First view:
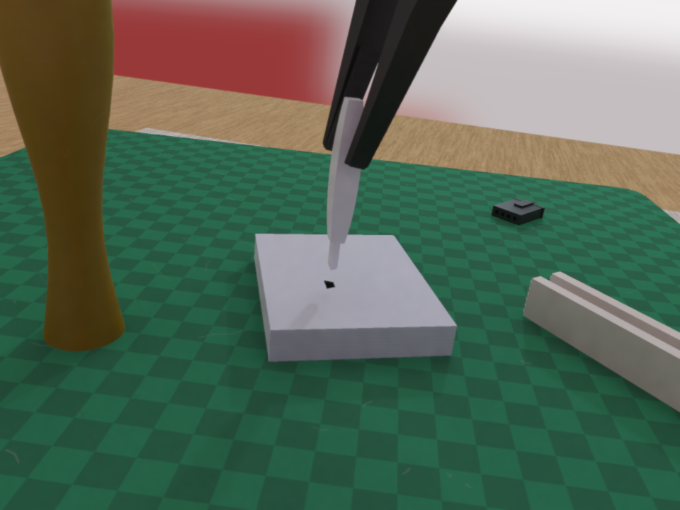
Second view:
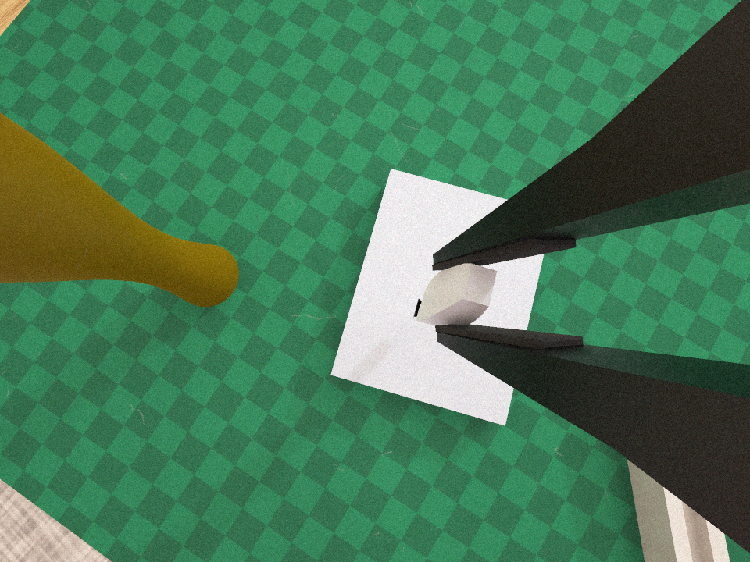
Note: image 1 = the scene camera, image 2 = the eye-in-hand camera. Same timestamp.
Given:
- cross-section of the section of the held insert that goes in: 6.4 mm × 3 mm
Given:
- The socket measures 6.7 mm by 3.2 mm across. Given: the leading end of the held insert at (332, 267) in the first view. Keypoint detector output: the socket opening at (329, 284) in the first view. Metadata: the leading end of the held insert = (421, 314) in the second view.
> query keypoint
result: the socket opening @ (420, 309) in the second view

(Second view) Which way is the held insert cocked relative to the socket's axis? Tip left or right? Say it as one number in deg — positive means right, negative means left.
-3.2

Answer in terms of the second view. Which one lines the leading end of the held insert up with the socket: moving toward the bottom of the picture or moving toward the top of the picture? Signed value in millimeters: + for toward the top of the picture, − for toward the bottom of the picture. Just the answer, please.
2.3

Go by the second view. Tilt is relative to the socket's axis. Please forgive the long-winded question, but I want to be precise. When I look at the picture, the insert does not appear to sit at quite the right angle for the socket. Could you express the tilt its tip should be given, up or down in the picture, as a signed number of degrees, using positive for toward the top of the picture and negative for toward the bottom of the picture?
+2.3°
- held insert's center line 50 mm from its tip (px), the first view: (348, 138)
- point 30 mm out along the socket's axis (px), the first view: (336, 213)
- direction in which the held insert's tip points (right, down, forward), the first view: [-0.12, 0.93, 0.35]
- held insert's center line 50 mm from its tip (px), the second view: (459, 294)
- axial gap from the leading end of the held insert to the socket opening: 8.5 mm
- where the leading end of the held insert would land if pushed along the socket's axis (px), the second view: (418, 315)
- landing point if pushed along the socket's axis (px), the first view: (330, 287)
